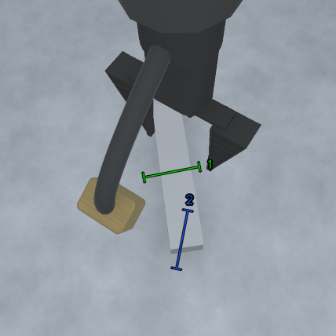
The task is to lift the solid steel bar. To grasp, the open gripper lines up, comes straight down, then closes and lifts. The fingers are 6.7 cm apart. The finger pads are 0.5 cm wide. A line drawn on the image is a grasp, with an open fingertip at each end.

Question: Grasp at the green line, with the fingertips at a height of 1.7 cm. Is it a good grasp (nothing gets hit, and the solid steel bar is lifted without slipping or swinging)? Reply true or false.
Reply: true
